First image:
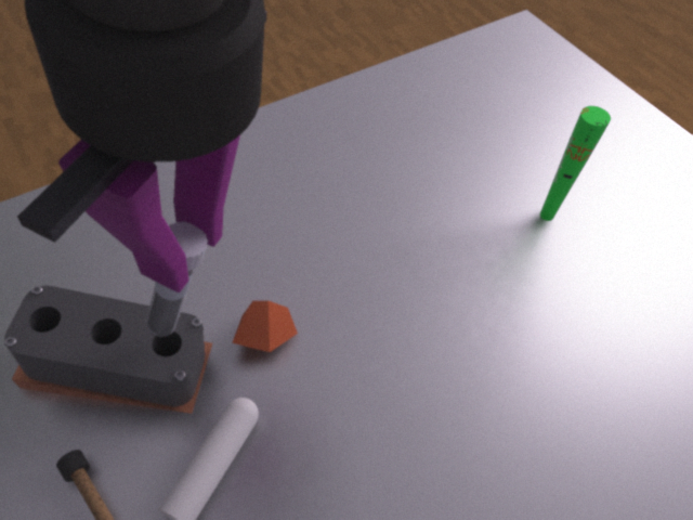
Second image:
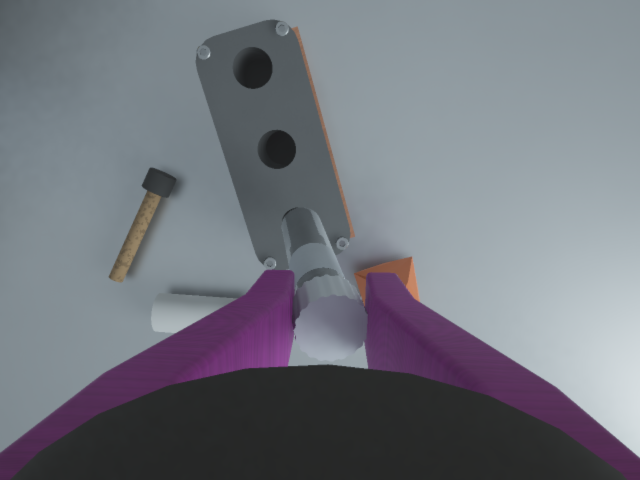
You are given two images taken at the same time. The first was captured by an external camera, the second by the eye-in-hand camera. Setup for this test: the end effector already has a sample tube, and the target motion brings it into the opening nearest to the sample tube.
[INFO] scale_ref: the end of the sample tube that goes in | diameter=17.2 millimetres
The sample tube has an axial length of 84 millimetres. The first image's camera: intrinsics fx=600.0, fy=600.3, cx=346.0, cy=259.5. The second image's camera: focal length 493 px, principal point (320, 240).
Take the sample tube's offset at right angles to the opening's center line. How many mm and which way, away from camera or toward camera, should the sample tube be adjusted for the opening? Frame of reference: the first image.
4 mm toward the camera.
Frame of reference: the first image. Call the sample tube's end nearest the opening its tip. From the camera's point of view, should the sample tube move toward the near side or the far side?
Toward the near side.
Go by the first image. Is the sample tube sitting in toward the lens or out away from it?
out
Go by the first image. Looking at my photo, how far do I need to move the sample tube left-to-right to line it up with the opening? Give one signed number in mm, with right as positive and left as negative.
+2 mm
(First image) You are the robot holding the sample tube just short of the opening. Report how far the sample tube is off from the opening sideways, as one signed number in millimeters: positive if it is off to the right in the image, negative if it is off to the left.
-2 mm
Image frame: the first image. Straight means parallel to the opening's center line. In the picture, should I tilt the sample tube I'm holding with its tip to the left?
No
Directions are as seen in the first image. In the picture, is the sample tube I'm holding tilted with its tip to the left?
Yes
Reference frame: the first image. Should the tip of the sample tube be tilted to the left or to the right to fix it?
The tip should be tilted to the right.
